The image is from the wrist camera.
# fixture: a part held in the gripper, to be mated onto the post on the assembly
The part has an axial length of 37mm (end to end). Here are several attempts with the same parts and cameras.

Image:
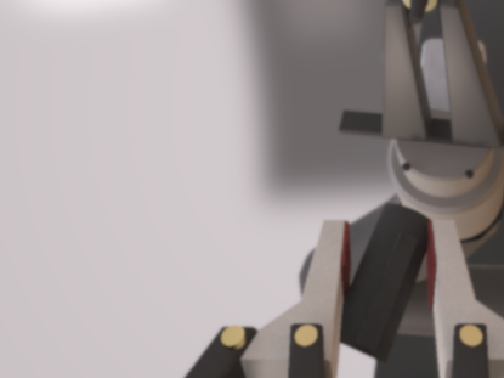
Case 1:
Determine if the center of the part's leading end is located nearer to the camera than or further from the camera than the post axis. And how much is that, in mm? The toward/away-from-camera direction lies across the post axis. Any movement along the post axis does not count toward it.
further, 7.5 mm

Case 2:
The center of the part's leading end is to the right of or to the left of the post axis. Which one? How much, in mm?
right, 9.5 mm

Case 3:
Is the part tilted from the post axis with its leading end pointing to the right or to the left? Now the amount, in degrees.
right, 12 deg

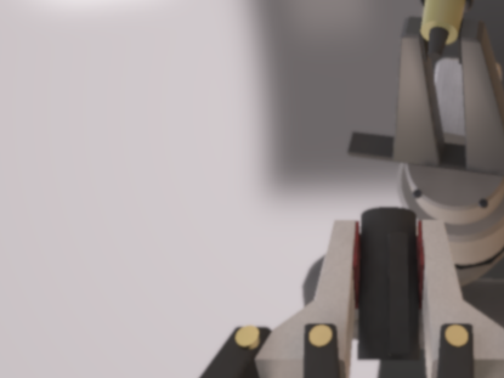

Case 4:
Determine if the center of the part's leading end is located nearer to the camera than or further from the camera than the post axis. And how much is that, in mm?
further, 11.1 mm

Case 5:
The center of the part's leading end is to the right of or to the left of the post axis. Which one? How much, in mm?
left, 4.0 mm

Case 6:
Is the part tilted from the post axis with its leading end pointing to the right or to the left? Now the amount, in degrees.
left, 12 deg

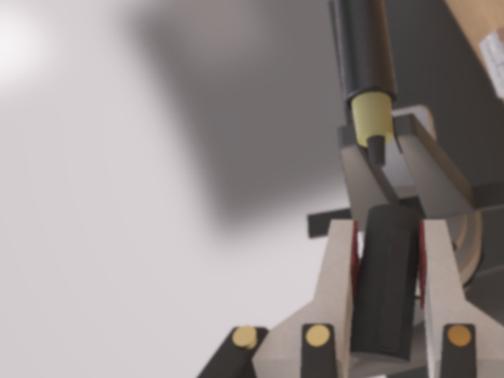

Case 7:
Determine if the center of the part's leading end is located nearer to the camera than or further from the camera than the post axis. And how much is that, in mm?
nearer, 6.6 mm

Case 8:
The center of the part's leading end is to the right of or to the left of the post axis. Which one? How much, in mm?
right, 3.0 mm

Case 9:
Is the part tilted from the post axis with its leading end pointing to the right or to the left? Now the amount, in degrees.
right, 14 deg

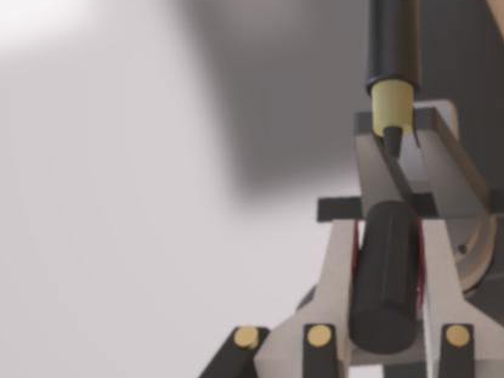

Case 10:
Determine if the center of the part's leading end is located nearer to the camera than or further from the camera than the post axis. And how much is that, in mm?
further, 5.4 mm

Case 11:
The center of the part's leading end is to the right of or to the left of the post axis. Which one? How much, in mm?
left, 0.2 mm

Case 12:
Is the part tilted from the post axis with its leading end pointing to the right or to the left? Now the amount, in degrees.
right, 4 deg

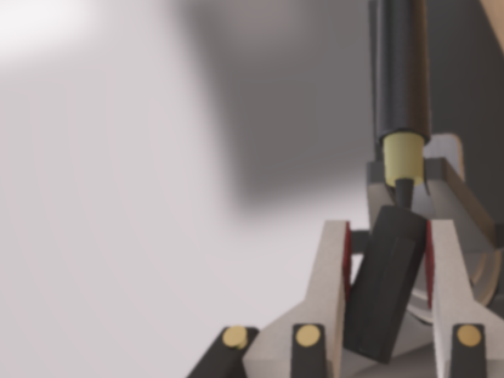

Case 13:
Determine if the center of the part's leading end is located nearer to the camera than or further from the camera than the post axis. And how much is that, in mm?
nearer, 11.3 mm

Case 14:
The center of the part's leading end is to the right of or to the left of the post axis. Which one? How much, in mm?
right, 0.6 mm

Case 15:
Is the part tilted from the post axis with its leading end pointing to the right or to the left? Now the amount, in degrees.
right, 20 deg

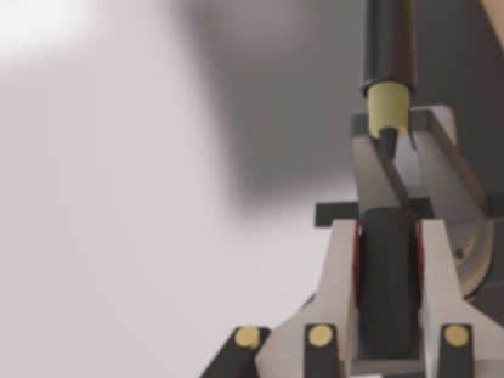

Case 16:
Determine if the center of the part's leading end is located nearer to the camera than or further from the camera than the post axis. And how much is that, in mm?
0.0 mm

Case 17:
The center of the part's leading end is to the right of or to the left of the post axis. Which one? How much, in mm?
0.0 mm

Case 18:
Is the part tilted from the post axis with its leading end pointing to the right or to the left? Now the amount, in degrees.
0 deg

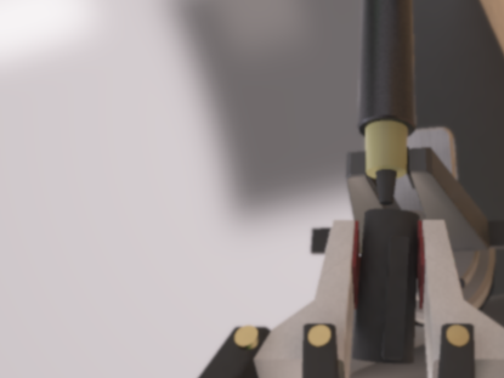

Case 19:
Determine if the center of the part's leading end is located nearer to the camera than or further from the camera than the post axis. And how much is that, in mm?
nearer, 0.2 mm

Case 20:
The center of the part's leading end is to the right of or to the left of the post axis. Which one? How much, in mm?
right, 1.7 mm

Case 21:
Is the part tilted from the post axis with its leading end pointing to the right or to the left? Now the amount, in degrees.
right, 4 deg

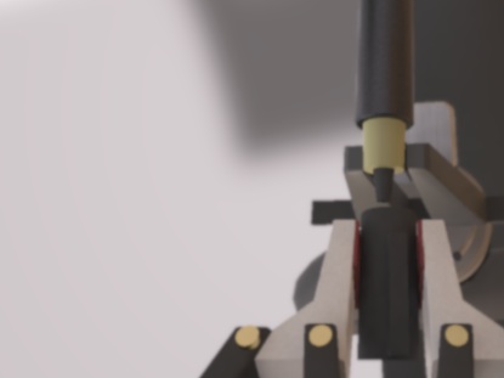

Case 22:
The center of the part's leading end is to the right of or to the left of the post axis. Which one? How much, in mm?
right, 1.6 mm

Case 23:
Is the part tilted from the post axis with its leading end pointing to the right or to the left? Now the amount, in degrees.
0 deg
